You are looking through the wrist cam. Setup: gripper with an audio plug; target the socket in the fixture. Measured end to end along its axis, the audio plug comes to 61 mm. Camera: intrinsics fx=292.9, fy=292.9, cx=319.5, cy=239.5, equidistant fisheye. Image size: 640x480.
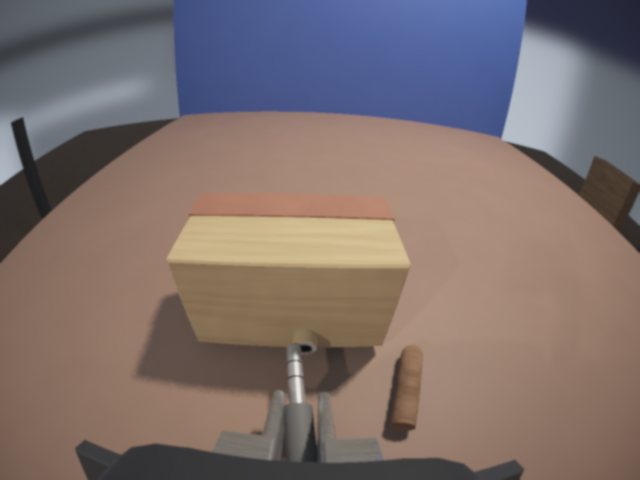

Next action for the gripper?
Tilt the audio plug's back end 4.4° left, pivoting on its tip. Move the audio plug 5 mm right and 3 mm to the far side. Then slide it straight in.
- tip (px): (293, 345)
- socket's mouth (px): (304, 348)
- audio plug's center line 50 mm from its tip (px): (301, 455)
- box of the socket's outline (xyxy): [297, 344, 312, 352]
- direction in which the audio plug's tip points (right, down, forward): [-0.11, -0.60, 0.79]
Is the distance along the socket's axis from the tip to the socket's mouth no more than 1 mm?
yes
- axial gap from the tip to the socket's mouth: 0 mm
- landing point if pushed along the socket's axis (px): (293, 345)
